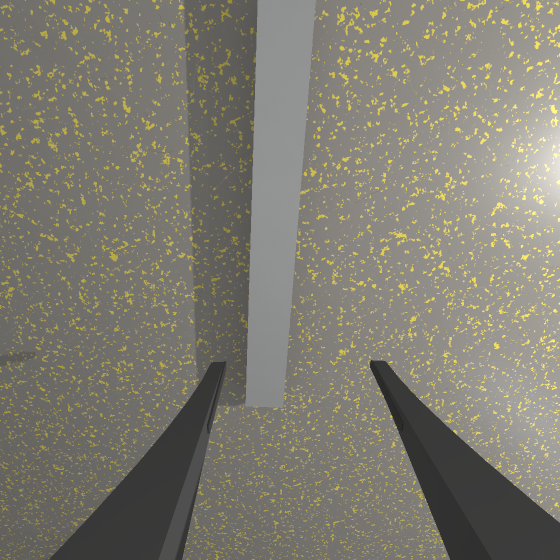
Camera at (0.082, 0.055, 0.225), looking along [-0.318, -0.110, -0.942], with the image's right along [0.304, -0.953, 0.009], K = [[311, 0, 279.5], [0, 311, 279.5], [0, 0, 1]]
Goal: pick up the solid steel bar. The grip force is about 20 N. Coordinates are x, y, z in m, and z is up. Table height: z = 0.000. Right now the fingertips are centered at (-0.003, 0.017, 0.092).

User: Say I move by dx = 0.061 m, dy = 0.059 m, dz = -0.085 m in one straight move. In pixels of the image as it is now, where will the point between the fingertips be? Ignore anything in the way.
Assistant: (236, 194)

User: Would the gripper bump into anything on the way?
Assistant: Yes

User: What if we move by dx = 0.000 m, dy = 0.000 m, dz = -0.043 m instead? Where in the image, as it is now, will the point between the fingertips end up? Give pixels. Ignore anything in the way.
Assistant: (293, 324)

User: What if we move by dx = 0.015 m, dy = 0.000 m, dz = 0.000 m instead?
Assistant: (308, 338)
